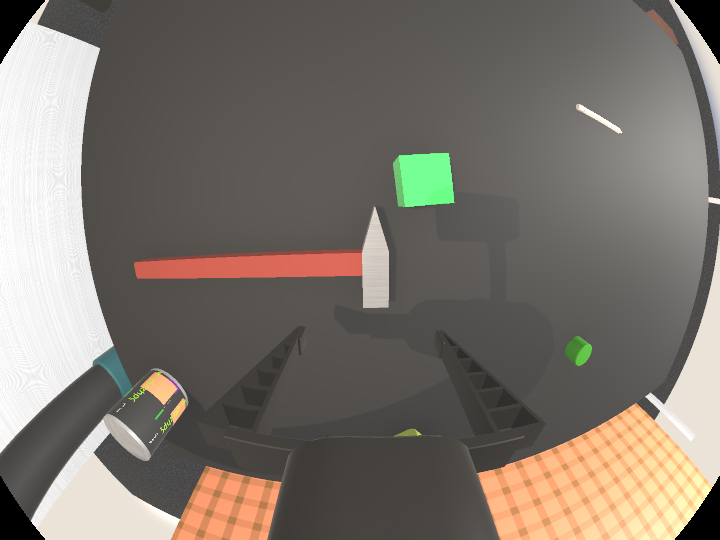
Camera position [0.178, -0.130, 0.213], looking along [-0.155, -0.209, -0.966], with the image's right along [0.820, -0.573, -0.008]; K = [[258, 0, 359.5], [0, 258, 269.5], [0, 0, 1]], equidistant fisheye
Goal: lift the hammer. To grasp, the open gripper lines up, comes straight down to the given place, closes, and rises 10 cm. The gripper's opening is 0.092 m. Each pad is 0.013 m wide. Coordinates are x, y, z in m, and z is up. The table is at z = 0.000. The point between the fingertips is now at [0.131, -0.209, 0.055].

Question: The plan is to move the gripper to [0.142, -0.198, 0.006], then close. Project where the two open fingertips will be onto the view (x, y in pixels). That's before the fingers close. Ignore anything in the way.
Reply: [319, 290] and [424, 294]

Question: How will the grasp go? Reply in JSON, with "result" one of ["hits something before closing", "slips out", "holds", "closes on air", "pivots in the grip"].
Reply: {"result": "holds"}
